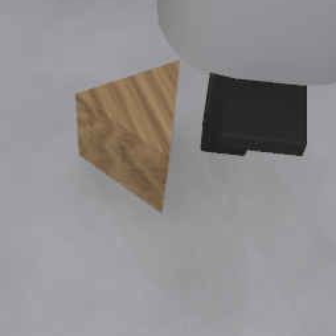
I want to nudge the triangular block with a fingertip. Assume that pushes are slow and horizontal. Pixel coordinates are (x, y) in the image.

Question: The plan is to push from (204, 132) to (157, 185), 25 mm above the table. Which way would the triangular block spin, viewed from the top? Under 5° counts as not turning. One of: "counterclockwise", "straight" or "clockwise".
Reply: clockwise
